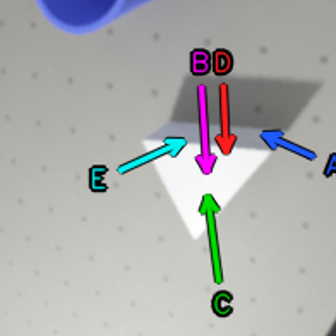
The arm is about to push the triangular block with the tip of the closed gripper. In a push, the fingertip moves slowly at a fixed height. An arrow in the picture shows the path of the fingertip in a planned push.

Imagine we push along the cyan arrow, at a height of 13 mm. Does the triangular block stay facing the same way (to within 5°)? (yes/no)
no
